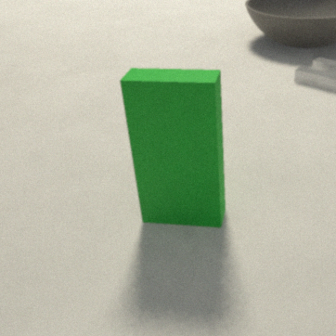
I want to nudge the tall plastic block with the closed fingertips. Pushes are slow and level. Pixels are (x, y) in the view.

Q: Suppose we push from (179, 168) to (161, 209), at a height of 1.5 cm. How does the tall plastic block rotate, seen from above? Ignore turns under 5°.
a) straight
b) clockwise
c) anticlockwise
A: c
